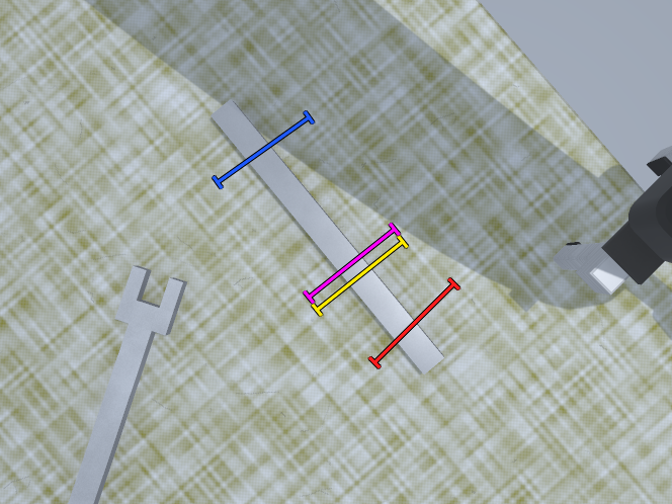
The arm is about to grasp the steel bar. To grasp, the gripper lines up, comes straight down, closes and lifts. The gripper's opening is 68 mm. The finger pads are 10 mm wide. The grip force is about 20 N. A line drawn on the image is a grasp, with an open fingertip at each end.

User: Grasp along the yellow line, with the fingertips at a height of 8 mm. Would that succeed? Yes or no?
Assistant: Yes
